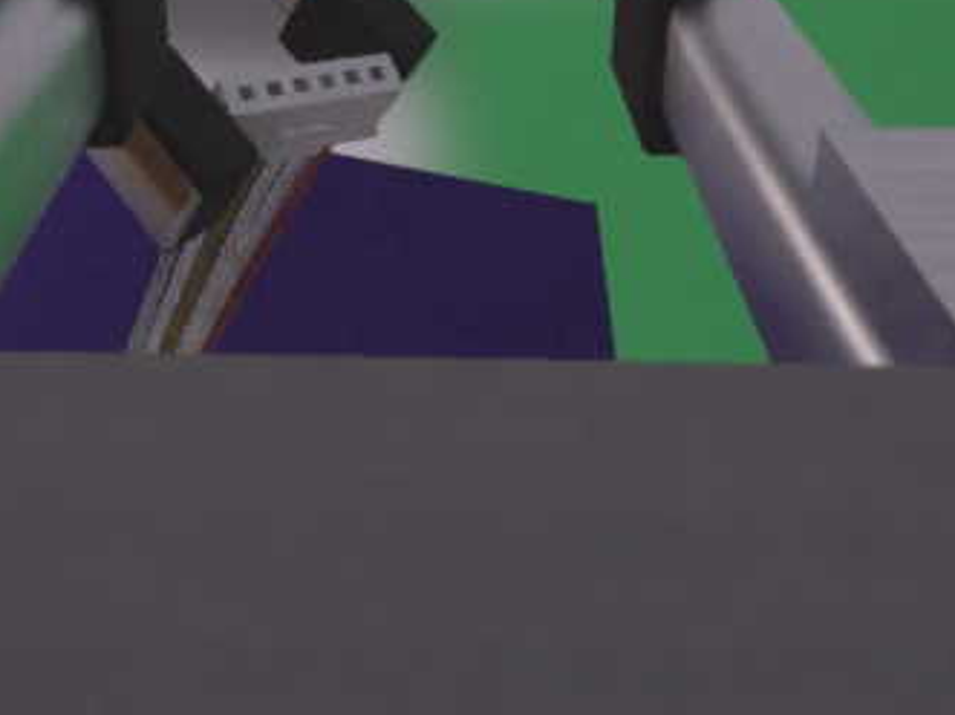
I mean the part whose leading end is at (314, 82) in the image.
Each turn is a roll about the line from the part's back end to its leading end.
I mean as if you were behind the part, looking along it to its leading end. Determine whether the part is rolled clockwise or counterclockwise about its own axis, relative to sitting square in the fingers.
counterclockwise
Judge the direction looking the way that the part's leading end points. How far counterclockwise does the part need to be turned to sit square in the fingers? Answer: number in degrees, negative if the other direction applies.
-22
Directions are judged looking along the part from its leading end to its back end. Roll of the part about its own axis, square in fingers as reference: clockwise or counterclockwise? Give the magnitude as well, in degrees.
clockwise, 22°
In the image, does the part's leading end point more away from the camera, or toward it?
toward
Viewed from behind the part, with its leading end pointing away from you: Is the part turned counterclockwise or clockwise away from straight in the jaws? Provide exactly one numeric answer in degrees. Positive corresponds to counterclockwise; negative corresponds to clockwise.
22
